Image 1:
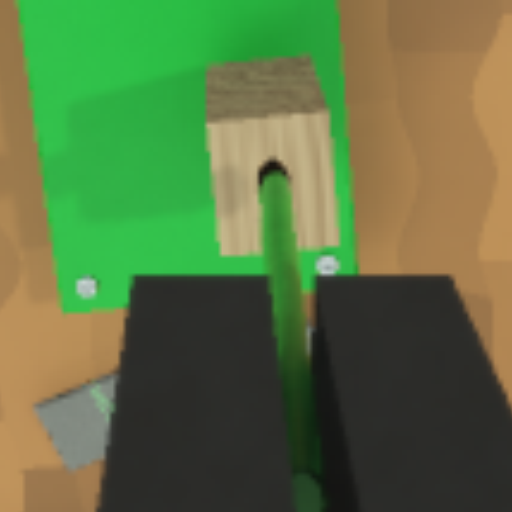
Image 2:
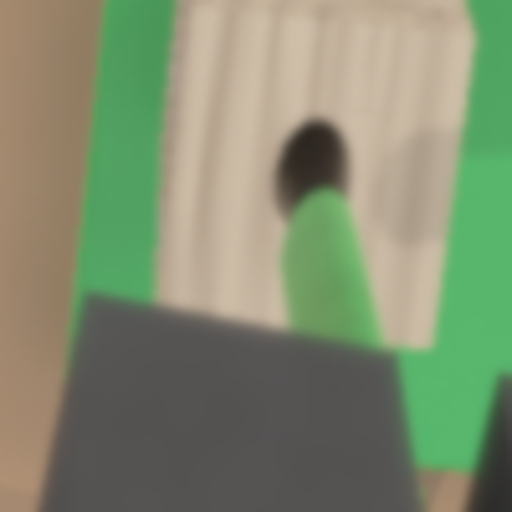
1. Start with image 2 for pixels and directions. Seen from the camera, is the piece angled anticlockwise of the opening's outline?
No
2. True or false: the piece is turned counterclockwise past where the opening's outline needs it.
False
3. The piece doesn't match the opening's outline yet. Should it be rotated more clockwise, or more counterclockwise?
It should be rotated more counterclockwise.
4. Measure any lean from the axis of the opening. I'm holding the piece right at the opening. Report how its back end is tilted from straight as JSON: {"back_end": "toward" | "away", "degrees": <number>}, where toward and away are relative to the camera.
{"back_end": "toward", "degrees": 3}
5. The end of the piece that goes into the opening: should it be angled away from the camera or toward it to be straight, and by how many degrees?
Toward the camera, 3°
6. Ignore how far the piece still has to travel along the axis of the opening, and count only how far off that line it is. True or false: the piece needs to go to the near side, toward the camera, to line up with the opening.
True
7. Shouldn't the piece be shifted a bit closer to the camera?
Yes
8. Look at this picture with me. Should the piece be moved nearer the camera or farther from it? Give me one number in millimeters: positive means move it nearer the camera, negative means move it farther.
+1.3 mm
